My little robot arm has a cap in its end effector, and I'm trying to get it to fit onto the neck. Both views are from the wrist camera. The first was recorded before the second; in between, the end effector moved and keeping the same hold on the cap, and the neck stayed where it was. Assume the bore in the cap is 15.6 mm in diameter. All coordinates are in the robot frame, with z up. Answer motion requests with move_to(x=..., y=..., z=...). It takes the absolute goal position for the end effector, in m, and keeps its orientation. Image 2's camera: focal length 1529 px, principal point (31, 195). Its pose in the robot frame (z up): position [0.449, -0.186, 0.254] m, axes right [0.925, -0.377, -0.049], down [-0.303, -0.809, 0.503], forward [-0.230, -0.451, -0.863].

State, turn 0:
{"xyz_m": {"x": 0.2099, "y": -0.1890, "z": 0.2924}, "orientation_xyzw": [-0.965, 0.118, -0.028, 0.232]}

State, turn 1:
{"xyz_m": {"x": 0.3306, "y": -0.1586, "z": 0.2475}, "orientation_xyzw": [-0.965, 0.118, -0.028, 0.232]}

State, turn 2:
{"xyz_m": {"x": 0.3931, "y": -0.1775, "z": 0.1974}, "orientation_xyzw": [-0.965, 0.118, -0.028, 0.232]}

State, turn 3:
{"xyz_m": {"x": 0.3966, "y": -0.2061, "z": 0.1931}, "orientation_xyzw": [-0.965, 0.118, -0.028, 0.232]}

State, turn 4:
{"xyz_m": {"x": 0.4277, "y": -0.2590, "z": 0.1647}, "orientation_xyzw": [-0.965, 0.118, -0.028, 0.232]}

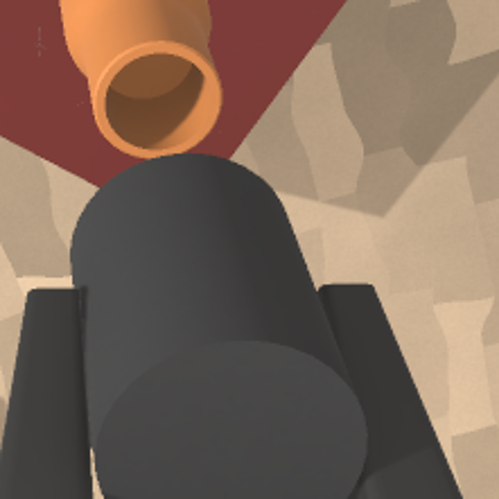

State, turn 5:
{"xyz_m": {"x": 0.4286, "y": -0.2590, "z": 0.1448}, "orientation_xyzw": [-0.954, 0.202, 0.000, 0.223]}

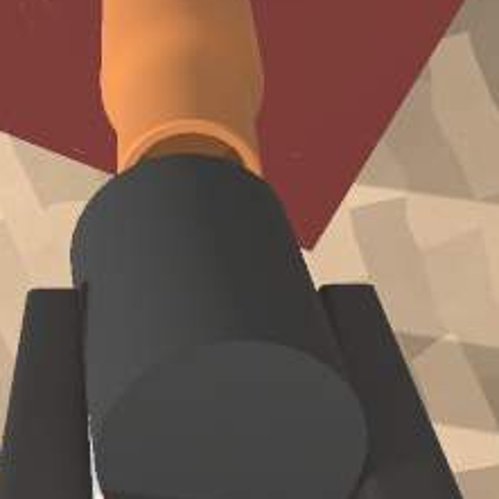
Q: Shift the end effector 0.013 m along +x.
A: move_to(x=0.4416, y=-0.2590, z=0.1448)

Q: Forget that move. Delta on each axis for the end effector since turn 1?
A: {"x": 0.0980, "y": -0.1004, "z": -0.1027}

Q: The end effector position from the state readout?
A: {"x": 0.4286, "y": -0.2590, "z": 0.1448}

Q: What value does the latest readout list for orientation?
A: [-0.954, 0.202, 0.000, 0.223]
